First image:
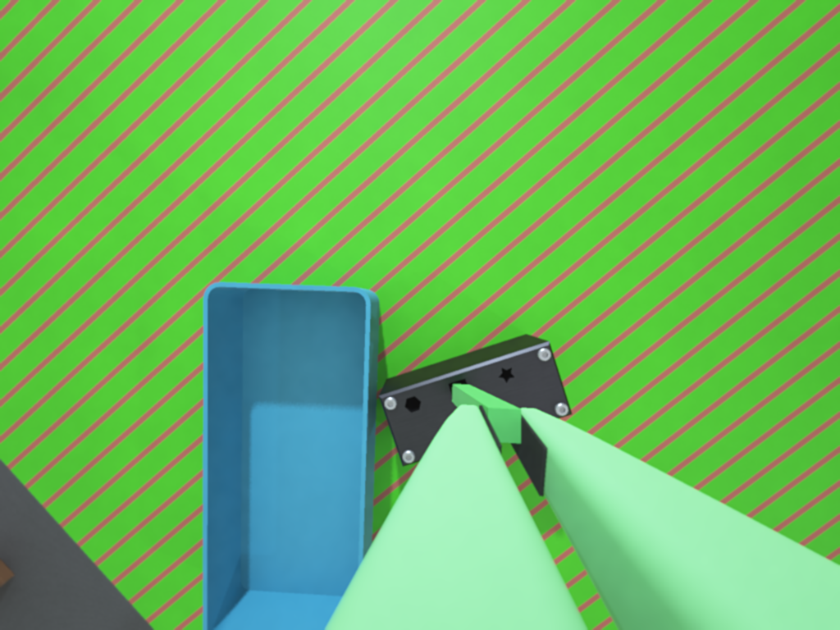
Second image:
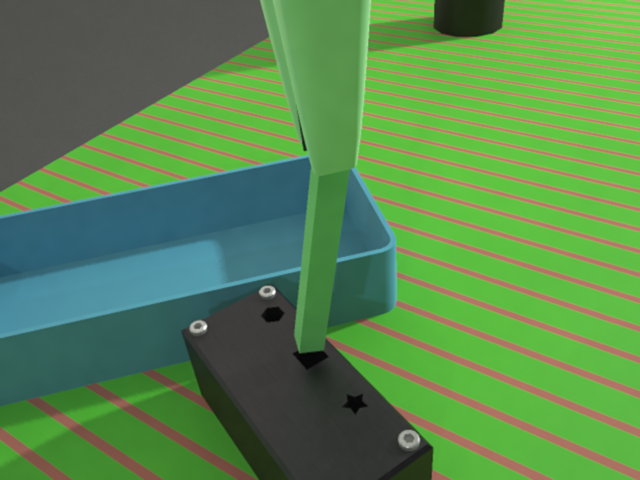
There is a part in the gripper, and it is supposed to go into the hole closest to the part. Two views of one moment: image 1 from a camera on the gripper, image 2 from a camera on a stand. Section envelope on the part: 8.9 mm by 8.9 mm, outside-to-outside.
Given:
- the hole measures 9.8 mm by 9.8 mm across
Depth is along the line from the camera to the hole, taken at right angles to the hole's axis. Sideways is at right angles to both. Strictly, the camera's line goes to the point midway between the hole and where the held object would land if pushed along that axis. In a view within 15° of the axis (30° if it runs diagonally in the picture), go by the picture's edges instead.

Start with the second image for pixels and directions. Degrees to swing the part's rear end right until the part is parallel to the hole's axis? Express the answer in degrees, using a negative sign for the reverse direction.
-10
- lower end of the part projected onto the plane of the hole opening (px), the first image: (459, 389)
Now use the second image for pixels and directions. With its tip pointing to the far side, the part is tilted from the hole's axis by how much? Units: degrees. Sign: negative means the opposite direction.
0
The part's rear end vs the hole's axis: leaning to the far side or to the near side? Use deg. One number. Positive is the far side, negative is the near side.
0
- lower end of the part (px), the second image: (308, 342)
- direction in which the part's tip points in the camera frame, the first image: [0.01, 0.12, 0.99]
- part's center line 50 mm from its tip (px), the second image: (322, 230)
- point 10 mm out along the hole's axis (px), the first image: (461, 394)
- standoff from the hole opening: 6.9 mm
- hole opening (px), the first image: (459, 389)
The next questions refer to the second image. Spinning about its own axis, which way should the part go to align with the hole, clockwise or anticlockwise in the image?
It should go anticlockwise.
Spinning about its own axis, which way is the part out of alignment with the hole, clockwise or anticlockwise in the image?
It's out clockwise.
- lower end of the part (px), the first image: (460, 393)
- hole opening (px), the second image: (310, 355)
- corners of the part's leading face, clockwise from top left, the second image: (294, 334), (318, 332), (323, 350), (299, 353)
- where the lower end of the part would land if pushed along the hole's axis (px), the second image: (310, 355)
